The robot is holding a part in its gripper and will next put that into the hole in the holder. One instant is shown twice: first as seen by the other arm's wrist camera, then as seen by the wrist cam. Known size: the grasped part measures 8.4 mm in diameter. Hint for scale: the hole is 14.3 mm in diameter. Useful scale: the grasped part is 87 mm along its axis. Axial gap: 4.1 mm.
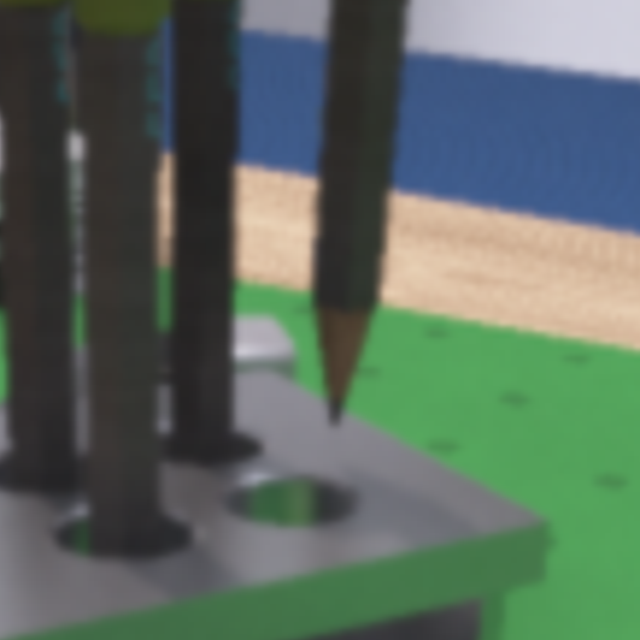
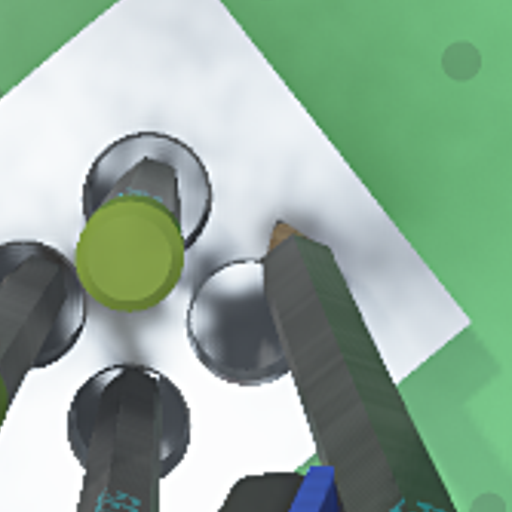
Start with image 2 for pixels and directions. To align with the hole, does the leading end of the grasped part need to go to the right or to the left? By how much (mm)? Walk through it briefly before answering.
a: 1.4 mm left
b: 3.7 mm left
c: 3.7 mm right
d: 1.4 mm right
Leading end at [278, 223], hole at [250, 323]
Gap along the axis ≈ 4.1 mm
Pushed straight in, it lands at [276, 219]
Its miss has a component of 31.0 px to the right
Scale that way ≈ 8.4 px/mm
Offset = 31.0 / 8.4 = 3.7 mm
Final answer: b
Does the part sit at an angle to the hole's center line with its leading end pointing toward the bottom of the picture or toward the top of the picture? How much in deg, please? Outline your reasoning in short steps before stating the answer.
Leading end at [278, 223]
50 mm back along its center line: [356, 421]
If it were straight, that would be at [327, 287]
The difference has a component of 139.2 px toward the bottom of the picture
At about 12.43 px/mm, that's 139.2 / 12.43 = 11.2 mm
Its tail end leans asin(11.2 / 50) = 13° that way, so its leading end points toward the top of the picture
Final answer: 13° up
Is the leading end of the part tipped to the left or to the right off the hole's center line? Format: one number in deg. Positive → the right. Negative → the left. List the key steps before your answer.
Leading end at [278, 223]
50 mm back along its center line: [356, 421]
If it were straight, that would be at [327, 287]
The difference has a component of 25.3 px to the right
At about 12.53 px/mm, that's 25.3 / 12.53 = 2.0 mm
Its tail end leans asin(2.0 / 50) = 2° that way, so its leading end points to the left
Final answer: -2
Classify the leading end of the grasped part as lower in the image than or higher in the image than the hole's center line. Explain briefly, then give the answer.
Leading end at [278, 223], hole at [250, 323]
Gap along the axis ≈ 4.1 mm
Pushed straight in, it lands at [276, 219]
Its miss has a component of 101.4 px toward the top of the picture
Scale that way ≈ 8.4 px/mm
Offset = 101.4 / 8.4 = 12.1 mm
Final answer: higher
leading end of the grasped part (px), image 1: [334, 425]
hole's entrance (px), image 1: [289, 498]
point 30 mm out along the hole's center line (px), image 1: [300, 206]
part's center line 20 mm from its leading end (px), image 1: [348, 255]
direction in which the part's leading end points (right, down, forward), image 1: [-0.02, 0.76, 0.66]
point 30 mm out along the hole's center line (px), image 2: [267, 376]
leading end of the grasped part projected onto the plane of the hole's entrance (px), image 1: [332, 461]
